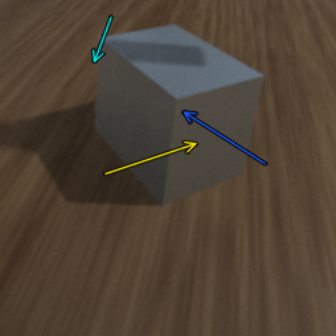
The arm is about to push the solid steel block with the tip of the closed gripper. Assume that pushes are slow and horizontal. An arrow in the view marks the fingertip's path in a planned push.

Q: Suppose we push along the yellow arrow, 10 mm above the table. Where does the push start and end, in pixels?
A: From (105, 173) to (195, 143)

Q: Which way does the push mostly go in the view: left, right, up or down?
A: right

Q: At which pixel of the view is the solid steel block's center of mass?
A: (169, 105)

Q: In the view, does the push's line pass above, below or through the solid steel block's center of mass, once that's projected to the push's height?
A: Below it

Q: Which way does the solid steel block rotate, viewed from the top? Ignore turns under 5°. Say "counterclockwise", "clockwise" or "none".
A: counterclockwise
